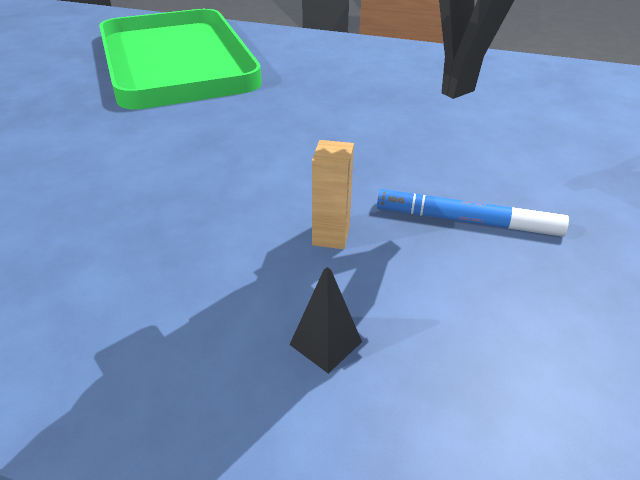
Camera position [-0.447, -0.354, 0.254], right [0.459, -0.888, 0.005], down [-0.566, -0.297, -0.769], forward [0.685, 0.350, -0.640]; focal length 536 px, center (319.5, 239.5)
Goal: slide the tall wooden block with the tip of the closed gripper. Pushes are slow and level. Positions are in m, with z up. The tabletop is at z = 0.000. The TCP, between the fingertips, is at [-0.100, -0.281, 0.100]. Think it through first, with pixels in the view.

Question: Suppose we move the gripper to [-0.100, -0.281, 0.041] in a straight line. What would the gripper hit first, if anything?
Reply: Path of the gripper's tip: [458, 92] to [444, 166]
Height above the table: 0.100 m to 0.041 m
Nothing is in the way.
Answer: Nothing
